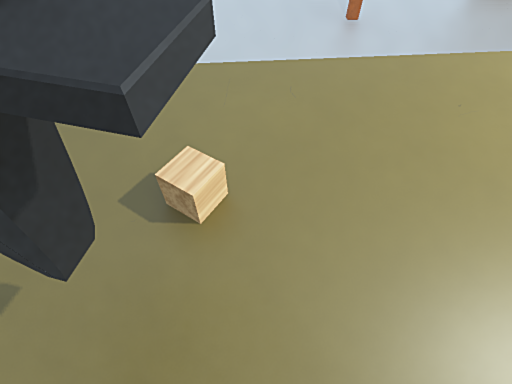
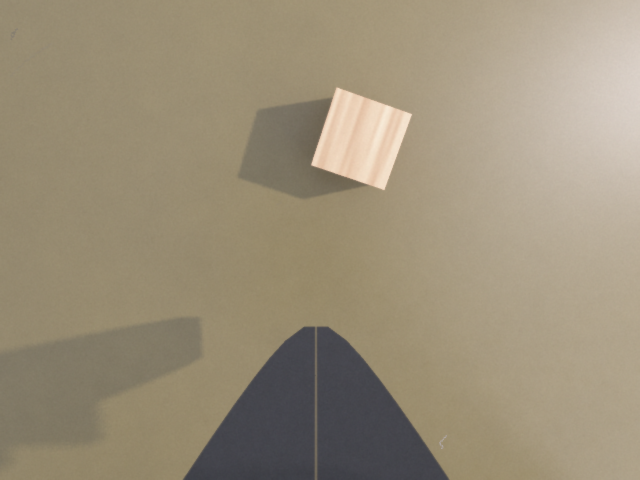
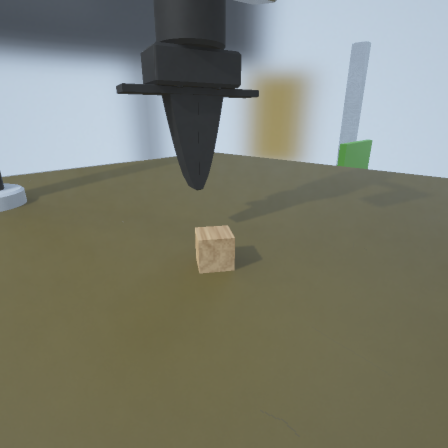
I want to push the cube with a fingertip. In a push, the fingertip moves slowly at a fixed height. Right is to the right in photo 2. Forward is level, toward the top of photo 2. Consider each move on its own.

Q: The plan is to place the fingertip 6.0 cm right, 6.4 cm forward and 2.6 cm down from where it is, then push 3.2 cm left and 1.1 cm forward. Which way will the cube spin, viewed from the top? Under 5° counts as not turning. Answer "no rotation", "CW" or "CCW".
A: CCW

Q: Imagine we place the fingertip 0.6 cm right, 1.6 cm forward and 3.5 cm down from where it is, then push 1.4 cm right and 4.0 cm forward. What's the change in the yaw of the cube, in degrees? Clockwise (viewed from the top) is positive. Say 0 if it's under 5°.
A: -19

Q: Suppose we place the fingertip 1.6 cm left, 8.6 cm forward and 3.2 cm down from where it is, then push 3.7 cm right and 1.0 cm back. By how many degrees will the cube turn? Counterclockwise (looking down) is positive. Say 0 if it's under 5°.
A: -44

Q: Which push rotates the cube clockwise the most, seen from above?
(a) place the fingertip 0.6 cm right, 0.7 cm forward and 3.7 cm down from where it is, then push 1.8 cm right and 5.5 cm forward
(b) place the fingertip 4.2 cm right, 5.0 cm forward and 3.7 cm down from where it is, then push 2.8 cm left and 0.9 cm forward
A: (b)

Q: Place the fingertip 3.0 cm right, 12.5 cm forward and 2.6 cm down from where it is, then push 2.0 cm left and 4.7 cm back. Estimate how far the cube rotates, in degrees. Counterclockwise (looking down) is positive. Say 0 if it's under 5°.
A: 23

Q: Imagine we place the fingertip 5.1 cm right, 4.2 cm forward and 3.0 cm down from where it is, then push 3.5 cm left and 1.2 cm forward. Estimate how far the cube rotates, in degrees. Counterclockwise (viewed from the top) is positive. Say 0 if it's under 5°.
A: -40

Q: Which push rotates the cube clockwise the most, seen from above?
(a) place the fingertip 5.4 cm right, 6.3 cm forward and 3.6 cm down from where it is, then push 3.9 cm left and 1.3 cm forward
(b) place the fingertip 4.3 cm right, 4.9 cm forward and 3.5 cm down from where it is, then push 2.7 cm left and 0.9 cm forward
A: (b)
